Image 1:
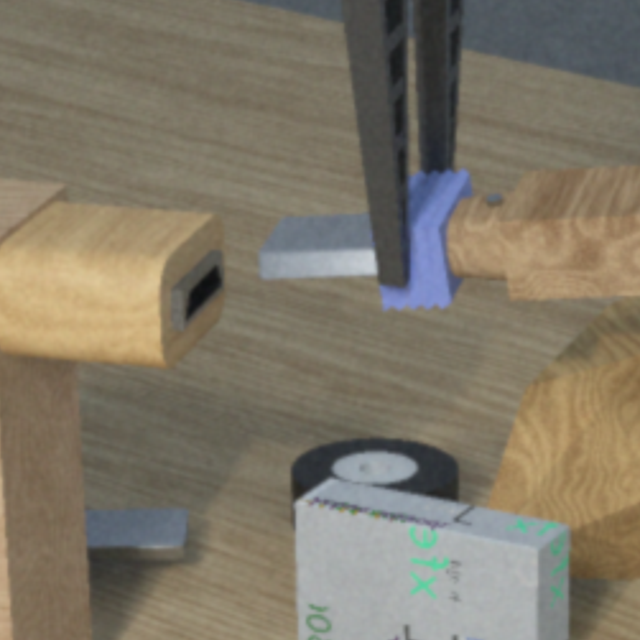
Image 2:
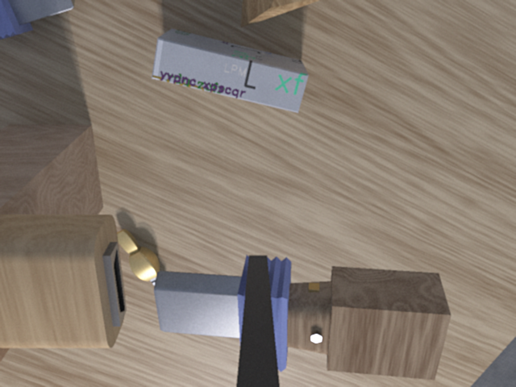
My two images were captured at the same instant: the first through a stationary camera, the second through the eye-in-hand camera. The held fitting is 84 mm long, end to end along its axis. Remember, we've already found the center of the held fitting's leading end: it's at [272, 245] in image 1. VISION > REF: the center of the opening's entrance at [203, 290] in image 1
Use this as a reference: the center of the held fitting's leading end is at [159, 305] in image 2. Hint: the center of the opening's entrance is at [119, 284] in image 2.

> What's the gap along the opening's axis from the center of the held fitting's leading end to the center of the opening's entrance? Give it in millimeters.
15.4 mm

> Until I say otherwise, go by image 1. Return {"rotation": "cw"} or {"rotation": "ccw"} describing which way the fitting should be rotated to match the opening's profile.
{"rotation": "cw"}

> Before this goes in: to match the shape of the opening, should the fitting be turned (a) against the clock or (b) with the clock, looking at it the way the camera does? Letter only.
b

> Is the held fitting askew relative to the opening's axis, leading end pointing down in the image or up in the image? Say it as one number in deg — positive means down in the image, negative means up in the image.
+6.6

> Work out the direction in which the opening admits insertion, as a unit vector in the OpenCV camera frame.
[-0.98, -0.09, 0.18]

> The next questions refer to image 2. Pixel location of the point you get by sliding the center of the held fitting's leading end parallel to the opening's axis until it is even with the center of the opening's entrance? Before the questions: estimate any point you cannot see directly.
[110, 305]

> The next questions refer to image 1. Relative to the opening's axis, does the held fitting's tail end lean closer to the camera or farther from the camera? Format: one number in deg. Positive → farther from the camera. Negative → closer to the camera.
-2.3

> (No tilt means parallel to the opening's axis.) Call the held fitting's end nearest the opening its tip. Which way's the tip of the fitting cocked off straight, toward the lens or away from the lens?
Away

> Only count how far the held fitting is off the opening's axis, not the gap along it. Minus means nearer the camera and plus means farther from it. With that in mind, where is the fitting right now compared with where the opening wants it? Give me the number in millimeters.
-3.6 mm

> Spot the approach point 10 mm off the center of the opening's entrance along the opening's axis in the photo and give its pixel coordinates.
[249, 293]

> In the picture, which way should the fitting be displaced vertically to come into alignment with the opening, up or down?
Down

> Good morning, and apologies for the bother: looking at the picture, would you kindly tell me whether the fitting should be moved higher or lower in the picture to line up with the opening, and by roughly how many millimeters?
Lower, by 10.4 mm

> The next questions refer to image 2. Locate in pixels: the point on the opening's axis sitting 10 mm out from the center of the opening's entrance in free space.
[149, 284]

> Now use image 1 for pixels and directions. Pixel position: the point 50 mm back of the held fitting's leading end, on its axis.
[505, 235]

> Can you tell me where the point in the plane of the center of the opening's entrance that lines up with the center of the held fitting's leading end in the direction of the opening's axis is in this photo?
[201, 240]

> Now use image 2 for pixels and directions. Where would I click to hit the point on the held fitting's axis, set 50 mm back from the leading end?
[320, 317]

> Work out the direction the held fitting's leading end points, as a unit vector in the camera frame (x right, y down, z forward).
[-0.99, -0.05, 0.11]

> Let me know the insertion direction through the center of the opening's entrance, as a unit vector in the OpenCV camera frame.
[-1.00, 0.00, 0.00]
